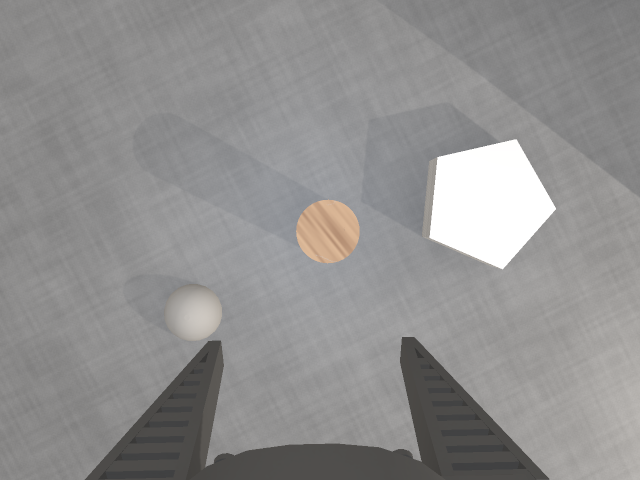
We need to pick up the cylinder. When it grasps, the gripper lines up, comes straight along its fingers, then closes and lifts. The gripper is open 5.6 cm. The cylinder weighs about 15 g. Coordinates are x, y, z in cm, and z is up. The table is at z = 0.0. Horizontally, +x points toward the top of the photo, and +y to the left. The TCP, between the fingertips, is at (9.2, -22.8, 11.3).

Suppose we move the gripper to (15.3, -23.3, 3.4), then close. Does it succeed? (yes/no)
no

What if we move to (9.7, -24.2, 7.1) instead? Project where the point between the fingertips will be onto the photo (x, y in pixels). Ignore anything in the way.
(348, 311)

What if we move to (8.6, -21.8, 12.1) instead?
(279, 378)

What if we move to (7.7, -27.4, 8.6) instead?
(437, 372)

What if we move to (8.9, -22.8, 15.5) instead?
(312, 411)
